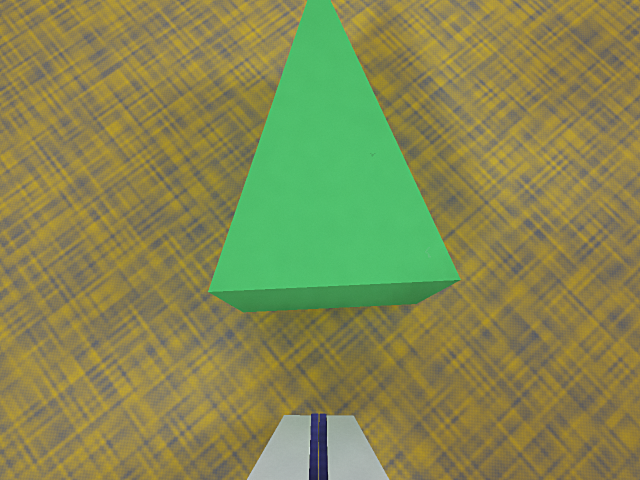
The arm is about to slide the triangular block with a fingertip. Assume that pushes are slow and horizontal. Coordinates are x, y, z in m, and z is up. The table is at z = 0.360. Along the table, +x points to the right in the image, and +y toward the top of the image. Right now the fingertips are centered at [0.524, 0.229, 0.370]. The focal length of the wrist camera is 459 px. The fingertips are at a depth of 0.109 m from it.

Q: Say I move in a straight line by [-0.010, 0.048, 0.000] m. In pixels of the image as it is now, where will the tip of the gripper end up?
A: [280, 233]

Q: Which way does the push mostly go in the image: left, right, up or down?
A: up

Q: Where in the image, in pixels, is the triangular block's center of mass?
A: [326, 201]

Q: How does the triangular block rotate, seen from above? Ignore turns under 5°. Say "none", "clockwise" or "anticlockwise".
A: clockwise

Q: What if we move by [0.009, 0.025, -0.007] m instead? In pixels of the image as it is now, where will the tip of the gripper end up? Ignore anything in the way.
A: [352, 322]
